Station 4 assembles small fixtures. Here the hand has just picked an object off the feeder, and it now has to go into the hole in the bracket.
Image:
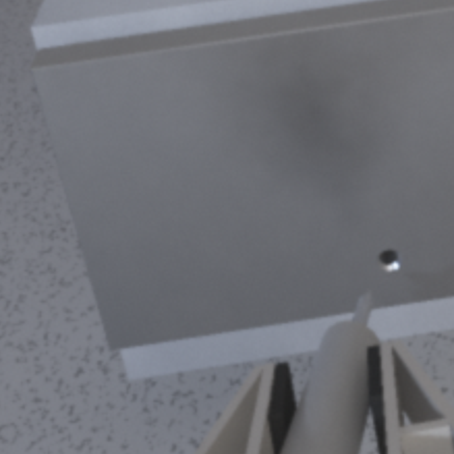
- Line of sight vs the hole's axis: 43 deg
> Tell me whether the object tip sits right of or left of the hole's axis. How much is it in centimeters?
0.53 cm left
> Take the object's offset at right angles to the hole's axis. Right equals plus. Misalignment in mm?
-5.3 mm
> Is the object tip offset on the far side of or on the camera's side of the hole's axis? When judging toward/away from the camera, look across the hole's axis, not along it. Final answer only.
Camera's side
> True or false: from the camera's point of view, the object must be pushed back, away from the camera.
True
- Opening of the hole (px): (389, 260)
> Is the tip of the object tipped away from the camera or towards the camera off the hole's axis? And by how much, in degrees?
17 deg away
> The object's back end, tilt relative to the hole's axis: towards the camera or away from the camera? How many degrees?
17 deg towards
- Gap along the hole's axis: 0.93 cm
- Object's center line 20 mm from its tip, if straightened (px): (379, 373)
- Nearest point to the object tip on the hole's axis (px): (395, 292)
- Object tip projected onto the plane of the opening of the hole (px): (364, 258)
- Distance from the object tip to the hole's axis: 0.55 cm
